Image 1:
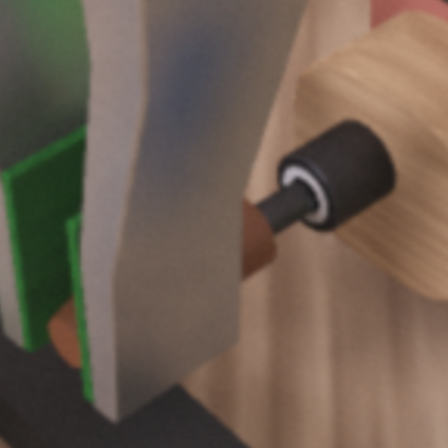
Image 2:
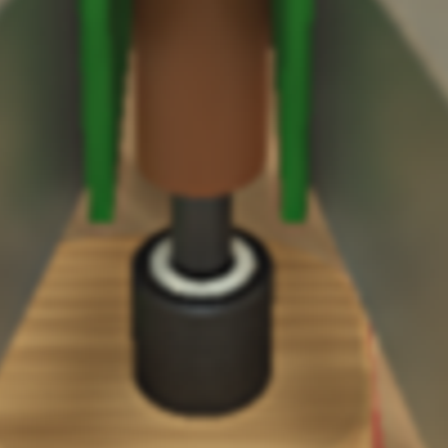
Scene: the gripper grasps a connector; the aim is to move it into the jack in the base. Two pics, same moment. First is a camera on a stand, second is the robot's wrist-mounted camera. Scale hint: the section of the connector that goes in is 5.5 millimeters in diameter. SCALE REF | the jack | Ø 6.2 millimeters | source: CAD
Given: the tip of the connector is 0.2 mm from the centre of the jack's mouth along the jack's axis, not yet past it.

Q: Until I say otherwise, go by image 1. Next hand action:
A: It's lined up and straight, so push it straight in.
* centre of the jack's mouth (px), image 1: (305, 195)
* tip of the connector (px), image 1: (305, 195)
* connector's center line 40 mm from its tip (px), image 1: (90, 327)
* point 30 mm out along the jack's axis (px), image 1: (147, 293)
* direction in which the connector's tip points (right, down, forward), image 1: [0.76, -0.45, 0.46]
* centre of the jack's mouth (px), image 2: (202, 261)
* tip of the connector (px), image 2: (201, 261)
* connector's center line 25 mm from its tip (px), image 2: (201, 15)
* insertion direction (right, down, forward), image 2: [0.00, 0.92, 0.39]
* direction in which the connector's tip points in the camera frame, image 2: [-0.01, 0.92, 0.39]
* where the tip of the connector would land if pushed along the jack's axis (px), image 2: (201, 263)
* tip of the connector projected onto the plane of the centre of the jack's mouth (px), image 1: (305, 194)
